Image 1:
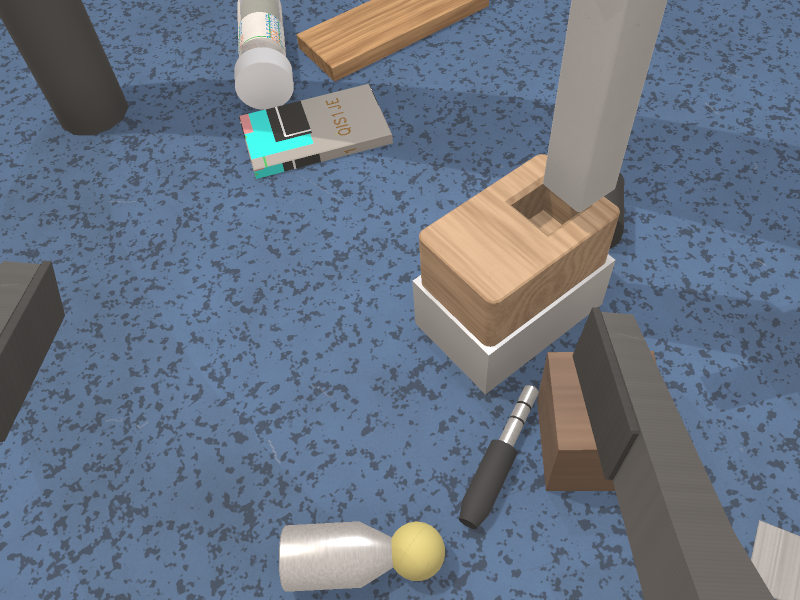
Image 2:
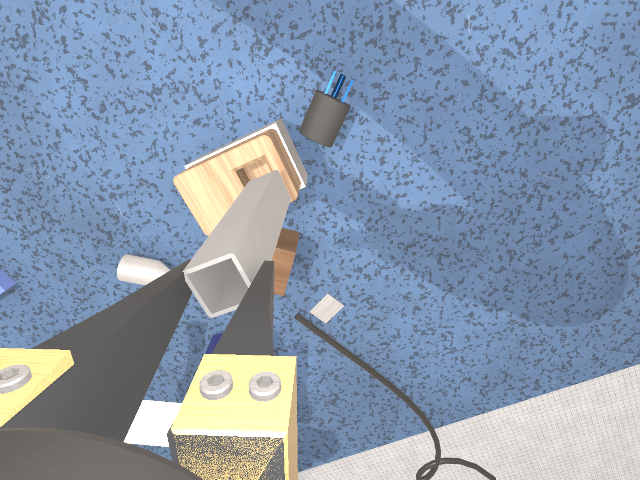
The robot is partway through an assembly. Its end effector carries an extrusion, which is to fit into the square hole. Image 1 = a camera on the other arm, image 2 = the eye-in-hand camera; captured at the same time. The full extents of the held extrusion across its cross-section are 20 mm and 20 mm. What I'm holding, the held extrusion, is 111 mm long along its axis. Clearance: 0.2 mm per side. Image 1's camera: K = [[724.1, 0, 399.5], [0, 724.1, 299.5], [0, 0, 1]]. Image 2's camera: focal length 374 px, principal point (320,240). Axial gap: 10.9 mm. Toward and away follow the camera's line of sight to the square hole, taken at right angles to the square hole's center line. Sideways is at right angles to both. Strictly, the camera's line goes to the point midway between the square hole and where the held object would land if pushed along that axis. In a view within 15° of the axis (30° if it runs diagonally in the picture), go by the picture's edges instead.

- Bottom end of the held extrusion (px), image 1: (578,185)
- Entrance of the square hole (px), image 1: (548,203)
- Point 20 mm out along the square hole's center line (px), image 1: (554,167)
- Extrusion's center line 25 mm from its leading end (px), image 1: (589,136)
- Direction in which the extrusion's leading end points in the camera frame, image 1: [0.06, 0.56, 0.83]
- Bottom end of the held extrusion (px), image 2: (269,190)
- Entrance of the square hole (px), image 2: (256,180)
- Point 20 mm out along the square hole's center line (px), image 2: (250,188)
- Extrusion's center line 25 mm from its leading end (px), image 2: (263,203)
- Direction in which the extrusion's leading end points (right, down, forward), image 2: [0.03, -0.41, 0.91]
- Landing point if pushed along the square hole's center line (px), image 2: (272,185)
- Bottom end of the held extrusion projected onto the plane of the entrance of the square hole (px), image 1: (574,204)
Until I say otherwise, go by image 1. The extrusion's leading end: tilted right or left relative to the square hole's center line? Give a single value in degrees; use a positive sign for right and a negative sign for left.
0
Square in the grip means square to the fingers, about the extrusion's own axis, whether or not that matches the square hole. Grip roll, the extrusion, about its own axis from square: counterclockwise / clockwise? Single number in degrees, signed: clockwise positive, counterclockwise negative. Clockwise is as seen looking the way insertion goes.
-24
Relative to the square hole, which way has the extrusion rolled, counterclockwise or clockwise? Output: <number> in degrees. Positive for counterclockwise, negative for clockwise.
-1
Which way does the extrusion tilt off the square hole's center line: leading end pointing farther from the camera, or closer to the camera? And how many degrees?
1° farther
